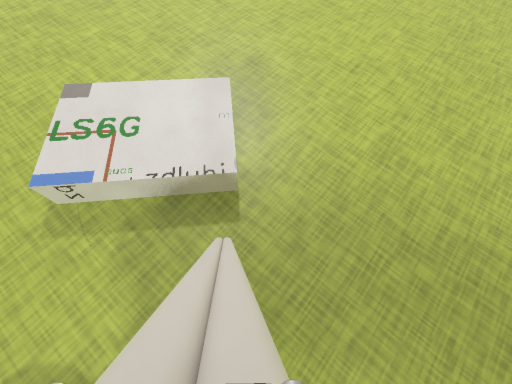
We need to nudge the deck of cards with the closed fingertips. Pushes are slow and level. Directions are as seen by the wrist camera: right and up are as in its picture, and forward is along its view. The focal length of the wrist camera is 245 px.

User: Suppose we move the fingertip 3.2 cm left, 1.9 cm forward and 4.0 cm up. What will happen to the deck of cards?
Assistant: It slides along with almost no turn.

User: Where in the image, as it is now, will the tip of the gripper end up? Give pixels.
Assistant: (165, 163)

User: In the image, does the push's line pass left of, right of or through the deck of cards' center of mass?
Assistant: Through it

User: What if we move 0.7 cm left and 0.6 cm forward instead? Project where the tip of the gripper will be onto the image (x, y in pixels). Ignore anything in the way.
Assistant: (210, 248)

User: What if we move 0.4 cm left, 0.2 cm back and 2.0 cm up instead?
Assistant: (212, 204)

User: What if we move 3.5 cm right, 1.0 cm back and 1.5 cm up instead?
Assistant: (310, 220)
